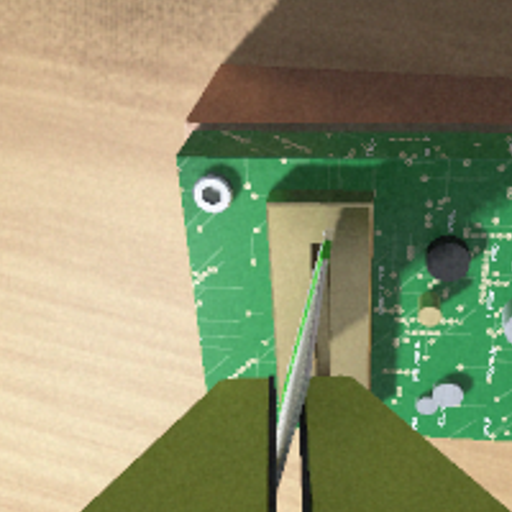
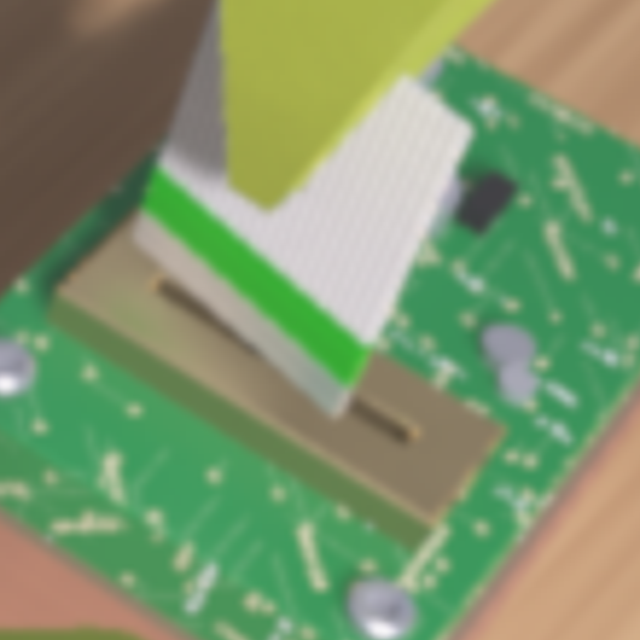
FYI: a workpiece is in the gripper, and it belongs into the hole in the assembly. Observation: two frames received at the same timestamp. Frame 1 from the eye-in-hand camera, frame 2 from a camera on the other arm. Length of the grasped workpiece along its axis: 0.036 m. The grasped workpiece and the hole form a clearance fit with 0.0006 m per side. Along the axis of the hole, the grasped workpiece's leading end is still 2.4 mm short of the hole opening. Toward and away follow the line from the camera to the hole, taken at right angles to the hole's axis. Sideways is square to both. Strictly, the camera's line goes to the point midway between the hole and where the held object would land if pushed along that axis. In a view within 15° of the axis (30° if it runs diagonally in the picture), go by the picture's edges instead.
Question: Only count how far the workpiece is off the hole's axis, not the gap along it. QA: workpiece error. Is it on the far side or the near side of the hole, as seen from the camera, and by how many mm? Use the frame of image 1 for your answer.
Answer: Near side, 4.5 mm

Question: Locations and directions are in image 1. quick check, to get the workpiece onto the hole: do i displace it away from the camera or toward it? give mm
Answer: away from the camera, 4.5 mm

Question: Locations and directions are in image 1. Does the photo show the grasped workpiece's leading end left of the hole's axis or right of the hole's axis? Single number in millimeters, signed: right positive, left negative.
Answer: -2.5

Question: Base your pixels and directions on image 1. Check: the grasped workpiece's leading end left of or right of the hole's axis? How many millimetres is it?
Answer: 2.5 mm left

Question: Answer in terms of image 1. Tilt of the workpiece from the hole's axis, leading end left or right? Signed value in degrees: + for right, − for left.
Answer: -1

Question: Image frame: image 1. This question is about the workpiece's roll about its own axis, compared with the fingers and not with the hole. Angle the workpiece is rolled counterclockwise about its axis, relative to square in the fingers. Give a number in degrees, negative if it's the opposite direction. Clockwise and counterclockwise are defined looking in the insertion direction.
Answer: -13

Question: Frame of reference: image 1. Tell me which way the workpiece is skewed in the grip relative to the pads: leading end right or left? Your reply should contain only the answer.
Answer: Right

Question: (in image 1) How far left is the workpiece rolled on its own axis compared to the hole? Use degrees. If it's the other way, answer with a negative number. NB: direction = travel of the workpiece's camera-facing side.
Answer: -15

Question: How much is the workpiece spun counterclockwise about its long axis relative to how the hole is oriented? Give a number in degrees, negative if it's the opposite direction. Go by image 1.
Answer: -15

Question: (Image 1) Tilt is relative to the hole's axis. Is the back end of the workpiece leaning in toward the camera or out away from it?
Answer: toward

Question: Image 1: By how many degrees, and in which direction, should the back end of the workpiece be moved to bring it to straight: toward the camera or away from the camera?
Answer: 2°, away from the camera

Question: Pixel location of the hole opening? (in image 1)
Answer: [321, 324]

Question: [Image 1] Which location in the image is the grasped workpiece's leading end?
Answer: [308, 305]

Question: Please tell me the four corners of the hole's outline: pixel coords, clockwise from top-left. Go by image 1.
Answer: [311, 244], [327, 244], [330, 395], [316, 394]

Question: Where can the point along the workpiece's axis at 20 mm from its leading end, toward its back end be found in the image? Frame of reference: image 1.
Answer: [295, 384]

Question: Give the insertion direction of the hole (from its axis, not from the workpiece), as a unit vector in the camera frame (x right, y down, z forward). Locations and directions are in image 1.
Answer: [0.14, -0.54, 0.83]

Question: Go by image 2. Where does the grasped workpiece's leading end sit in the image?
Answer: [234, 323]

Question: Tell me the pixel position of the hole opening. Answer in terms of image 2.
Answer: [279, 356]

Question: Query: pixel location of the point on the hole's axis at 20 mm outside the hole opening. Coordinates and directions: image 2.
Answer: [343, 215]

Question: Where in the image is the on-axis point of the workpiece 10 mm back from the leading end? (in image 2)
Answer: [263, 250]

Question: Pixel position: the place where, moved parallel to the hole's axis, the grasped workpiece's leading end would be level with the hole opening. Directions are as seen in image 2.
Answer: [227, 338]

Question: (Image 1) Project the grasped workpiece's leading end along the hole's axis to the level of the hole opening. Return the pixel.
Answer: [310, 297]

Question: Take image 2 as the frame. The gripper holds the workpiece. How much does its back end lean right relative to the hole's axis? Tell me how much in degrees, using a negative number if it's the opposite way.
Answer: -1
